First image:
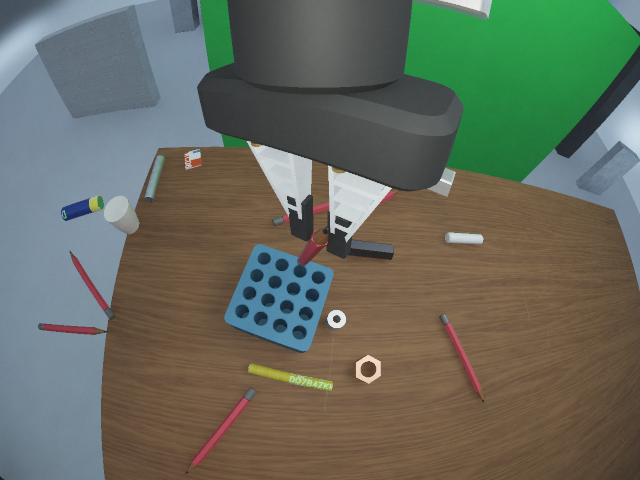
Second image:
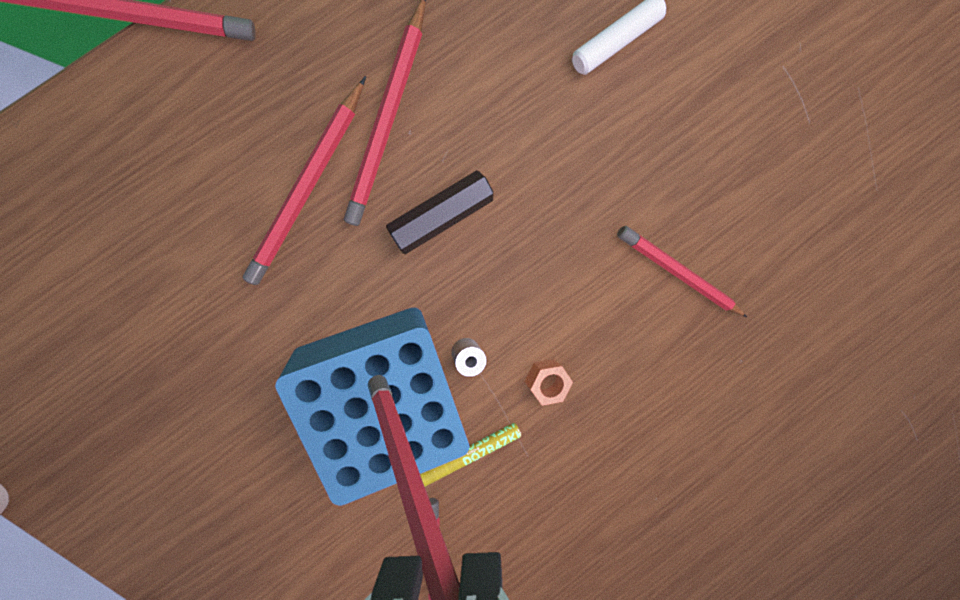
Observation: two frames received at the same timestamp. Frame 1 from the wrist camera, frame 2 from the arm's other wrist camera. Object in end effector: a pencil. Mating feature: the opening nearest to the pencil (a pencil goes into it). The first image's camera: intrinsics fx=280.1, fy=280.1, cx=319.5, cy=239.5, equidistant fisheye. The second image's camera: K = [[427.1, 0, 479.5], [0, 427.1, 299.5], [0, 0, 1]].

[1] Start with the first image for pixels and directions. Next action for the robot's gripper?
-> Swing the pencil's rear end 3.8° to the left and 14.2° away from the viewer, pivoting on its leading end. Then guide it straight in.
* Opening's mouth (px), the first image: (299, 270)
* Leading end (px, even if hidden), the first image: (302, 261)
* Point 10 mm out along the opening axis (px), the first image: (300, 267)
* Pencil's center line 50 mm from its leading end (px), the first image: (308, 253)
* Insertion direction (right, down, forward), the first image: [-0.12, 0.43, 0.90]
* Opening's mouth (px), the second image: (377, 366)
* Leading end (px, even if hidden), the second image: (377, 382)
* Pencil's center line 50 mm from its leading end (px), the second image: (401, 456)
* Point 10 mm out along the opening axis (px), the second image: (377, 374)
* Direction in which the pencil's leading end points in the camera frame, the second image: [-0.38, -0.39, 0.84]
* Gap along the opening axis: 22.3 mm
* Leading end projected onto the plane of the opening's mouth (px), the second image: (377, 364)
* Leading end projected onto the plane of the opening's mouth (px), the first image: (300, 270)
